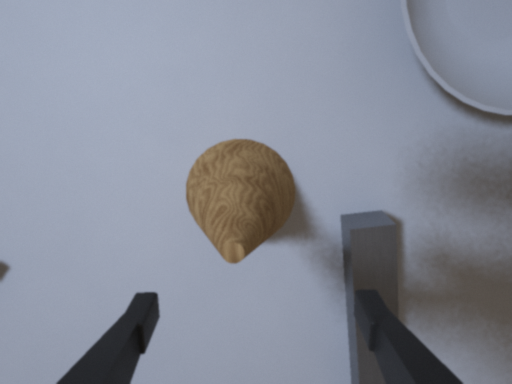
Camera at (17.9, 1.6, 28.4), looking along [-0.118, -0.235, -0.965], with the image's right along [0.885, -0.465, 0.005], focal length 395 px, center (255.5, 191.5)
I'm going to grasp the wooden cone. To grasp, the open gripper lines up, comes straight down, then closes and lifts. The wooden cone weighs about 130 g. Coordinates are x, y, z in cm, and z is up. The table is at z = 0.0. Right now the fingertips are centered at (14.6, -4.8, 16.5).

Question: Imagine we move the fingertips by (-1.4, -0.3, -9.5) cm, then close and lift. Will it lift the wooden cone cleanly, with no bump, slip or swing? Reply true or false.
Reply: true

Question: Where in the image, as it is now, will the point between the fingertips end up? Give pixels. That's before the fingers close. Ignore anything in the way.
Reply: (236, 230)
